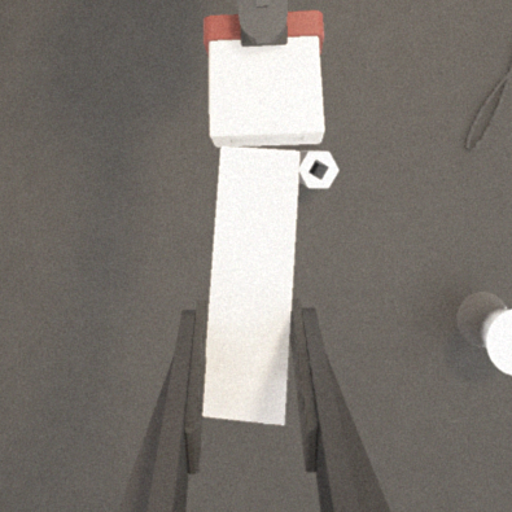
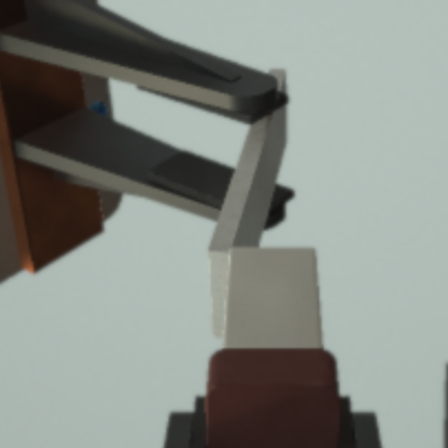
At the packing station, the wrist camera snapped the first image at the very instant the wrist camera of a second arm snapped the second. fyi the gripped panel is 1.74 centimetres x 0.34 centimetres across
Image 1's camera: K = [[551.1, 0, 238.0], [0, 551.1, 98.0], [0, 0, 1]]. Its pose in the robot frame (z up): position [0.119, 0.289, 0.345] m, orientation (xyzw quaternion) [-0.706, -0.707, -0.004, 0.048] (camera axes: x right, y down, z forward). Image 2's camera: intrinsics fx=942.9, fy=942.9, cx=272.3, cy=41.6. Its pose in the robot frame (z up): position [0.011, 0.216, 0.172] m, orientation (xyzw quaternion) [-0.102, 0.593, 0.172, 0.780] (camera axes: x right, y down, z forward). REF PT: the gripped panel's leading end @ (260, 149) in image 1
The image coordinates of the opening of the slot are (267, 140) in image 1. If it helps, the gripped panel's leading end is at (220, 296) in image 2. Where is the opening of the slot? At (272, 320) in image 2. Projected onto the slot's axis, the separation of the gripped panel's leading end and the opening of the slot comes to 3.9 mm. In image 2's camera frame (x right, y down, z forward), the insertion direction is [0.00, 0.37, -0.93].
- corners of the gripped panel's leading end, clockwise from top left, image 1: (221, 146), (299, 151), (299, 152), (223, 147)
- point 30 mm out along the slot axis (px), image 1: (271, 270)
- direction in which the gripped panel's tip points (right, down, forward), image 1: [0.07, -0.99, 0.13]
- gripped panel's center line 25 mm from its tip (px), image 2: (250, 198)
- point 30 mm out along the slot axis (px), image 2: (272, 213)
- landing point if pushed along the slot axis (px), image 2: (219, 313)
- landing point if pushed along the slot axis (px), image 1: (260, 132)
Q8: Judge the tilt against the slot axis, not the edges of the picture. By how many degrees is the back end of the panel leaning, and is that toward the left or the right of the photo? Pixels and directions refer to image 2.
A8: 9°, toward the right.
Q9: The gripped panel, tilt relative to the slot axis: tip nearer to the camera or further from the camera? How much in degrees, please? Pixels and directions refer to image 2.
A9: 6 degrees further
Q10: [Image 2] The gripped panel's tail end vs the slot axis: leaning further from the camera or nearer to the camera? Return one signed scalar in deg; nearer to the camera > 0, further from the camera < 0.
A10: 6
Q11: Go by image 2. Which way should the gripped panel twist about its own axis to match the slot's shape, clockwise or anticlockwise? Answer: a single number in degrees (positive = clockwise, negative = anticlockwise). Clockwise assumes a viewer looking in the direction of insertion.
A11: 0
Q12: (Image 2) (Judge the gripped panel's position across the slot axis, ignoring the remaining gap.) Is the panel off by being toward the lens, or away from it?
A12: Toward the lens, 1.0 mm.
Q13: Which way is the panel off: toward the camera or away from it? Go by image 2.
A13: Toward the camera, 1.0 mm.
